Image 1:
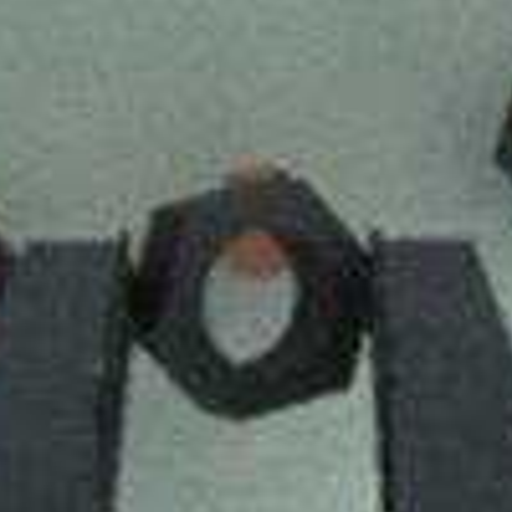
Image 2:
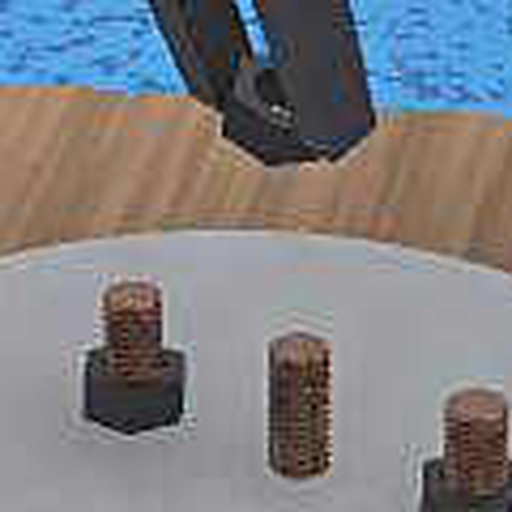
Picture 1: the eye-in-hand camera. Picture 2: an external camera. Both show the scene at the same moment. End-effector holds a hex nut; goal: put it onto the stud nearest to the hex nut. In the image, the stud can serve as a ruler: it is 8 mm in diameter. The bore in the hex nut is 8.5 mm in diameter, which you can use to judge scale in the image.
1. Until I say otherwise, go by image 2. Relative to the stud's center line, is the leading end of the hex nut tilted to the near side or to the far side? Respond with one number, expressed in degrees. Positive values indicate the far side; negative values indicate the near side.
17
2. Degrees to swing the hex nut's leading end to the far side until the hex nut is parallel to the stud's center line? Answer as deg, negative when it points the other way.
-17
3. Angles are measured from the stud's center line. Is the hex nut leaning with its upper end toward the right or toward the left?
Its upper end is leaning toward the right.
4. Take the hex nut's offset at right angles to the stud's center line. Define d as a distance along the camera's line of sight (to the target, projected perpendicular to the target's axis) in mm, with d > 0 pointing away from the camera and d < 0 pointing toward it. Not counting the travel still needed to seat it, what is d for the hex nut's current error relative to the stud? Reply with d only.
-0.8
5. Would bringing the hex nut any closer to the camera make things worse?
Yes
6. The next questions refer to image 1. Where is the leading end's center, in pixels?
(230, 293)
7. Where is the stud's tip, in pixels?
(260, 224)
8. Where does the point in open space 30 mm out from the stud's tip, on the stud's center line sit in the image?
(256, 245)
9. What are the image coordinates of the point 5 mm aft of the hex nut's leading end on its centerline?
(260, 299)
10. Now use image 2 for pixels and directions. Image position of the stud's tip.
(299, 346)
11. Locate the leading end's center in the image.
(273, 129)
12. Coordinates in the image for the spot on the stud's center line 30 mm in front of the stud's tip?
(299, 134)
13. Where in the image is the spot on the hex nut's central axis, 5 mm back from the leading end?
(284, 100)
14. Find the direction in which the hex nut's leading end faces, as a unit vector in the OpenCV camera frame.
[-0.11, 0.69, 0.71]
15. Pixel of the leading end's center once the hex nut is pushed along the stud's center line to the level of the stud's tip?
(273, 349)
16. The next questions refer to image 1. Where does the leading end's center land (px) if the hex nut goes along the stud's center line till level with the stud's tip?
(238, 264)
